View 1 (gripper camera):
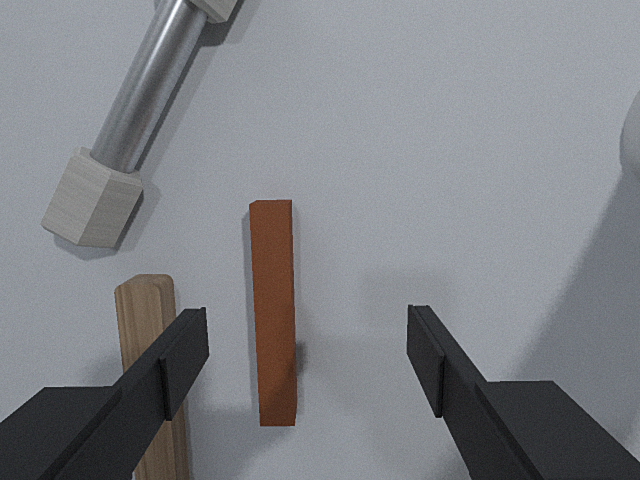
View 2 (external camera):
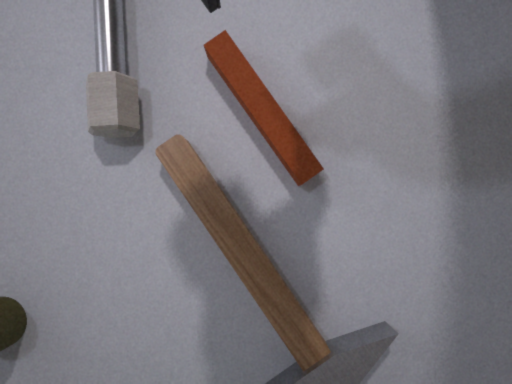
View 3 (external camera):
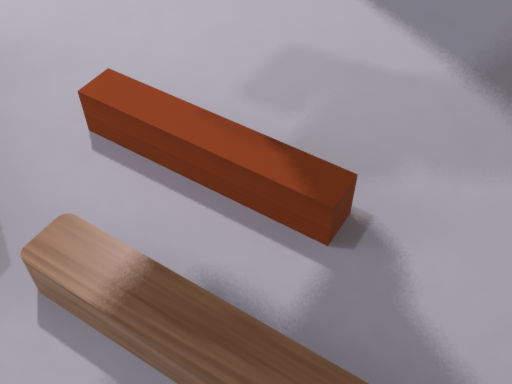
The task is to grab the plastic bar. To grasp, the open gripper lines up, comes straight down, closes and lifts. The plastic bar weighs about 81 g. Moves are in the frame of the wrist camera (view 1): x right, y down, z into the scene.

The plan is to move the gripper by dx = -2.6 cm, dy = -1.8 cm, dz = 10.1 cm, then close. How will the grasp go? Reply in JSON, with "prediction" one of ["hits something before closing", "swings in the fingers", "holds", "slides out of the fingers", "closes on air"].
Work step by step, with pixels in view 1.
Open fingertips: (213, 260) and (324, 259)
Their height above the table: 3.2 cm
Way in: clear.
Between the pads: nothing. They close 0.6 cm short of it.
Answer: {"prediction": "closes on air"}

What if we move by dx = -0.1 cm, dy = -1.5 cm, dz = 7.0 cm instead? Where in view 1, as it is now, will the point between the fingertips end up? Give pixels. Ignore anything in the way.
(310, 268)

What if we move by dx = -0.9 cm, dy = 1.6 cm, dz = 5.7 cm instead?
(292, 336)

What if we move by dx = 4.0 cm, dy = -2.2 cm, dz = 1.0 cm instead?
(421, 261)

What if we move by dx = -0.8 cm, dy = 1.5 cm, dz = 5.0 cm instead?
(292, 338)
